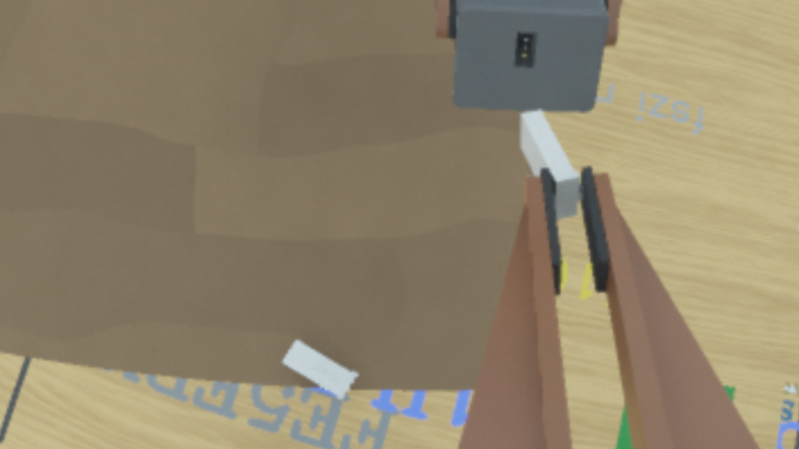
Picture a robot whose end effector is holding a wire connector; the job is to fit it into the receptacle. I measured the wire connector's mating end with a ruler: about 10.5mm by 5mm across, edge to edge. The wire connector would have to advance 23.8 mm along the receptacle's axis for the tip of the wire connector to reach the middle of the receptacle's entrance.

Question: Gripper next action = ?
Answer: Tilt the wire connector's back end 13.8 deg to the left and 3.2 deg nearer to the camera, pivoting on its tip. Twist it 5.1 deg clockwise, as seen from its back end. Shift the wire connector 1 mm to the right and 8 mm nearer to the camera. Then slide it straight in.
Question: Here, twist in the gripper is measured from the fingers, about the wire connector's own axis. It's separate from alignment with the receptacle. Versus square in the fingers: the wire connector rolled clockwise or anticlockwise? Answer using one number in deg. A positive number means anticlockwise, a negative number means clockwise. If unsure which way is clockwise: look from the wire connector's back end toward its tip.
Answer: -0.2
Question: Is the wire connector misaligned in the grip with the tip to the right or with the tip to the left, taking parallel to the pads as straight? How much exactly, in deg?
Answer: 14.0 deg left
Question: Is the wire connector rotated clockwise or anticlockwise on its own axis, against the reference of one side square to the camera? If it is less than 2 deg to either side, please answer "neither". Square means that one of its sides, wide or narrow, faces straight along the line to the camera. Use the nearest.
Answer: Clockwise
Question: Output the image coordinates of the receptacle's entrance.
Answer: (525, 50)
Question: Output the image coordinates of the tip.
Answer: (530, 128)
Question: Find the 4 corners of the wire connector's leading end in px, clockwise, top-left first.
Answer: (520, 113), (540, 109), (539, 142), (520, 146)
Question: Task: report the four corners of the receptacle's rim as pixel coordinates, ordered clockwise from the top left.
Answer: (517, 32), (537, 33), (533, 67), (514, 66)
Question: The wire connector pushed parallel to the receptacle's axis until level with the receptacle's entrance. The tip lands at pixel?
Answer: (524, 75)
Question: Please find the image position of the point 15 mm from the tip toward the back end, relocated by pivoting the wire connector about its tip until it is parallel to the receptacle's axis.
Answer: (534, 166)
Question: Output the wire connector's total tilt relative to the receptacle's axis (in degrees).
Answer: 14.1
